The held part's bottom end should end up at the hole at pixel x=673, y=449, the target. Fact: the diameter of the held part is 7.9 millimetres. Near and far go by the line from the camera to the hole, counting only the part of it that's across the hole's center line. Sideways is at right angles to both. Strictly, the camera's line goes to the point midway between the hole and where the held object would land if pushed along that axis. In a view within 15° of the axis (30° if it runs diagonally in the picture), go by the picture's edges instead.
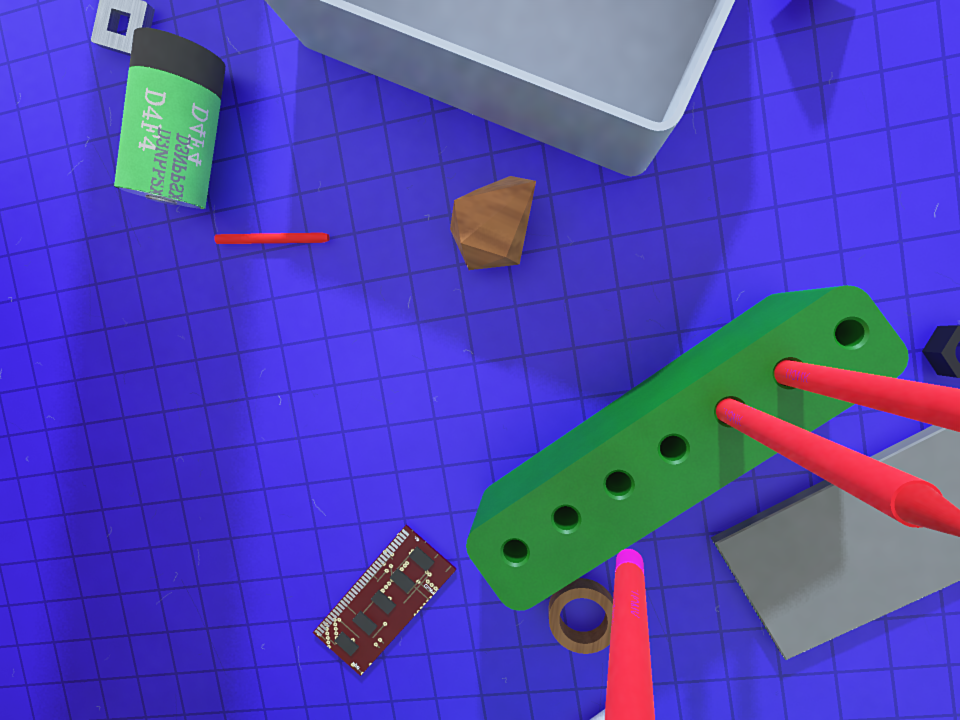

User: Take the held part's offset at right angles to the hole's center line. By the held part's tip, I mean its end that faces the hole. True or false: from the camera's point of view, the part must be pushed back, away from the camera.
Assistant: False

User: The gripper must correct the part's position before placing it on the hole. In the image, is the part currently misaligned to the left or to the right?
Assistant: To the left

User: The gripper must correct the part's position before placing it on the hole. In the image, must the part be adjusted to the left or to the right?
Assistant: To the right

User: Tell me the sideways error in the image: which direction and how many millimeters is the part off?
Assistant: Left, 29.8 mm

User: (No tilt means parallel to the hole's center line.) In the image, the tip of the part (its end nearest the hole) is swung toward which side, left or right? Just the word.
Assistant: right

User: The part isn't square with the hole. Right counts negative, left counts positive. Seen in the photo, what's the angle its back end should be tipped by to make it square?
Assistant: -5°

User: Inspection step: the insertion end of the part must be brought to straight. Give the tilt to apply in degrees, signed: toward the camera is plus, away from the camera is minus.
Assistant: 10°

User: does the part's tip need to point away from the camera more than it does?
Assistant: no
